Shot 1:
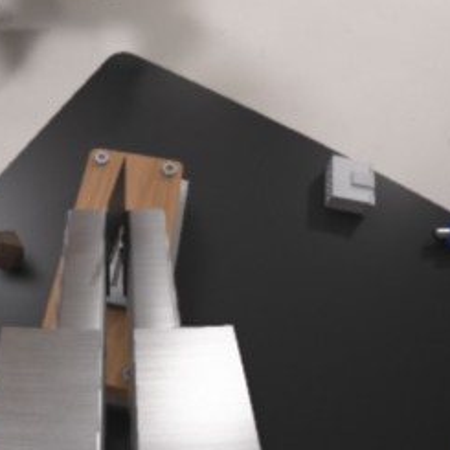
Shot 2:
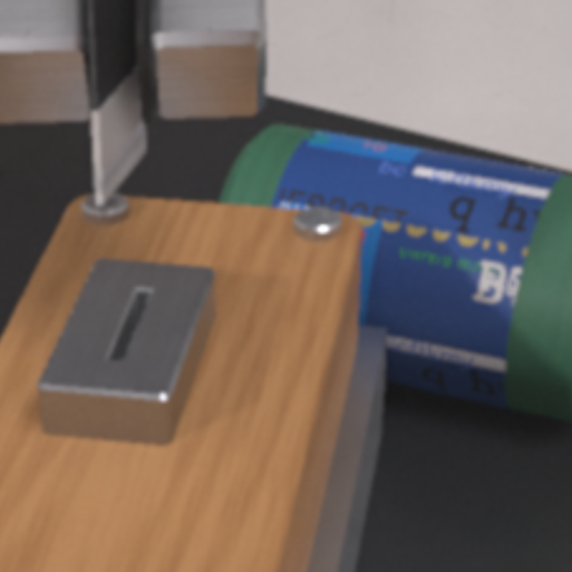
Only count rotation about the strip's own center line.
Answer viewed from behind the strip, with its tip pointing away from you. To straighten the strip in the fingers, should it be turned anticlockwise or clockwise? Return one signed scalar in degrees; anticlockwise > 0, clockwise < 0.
18
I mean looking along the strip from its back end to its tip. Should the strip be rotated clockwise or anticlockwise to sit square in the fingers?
anticlockwise
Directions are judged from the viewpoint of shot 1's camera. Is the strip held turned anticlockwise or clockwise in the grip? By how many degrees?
clockwise, 18 degrees
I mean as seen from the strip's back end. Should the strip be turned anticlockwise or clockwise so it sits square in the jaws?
anticlockwise
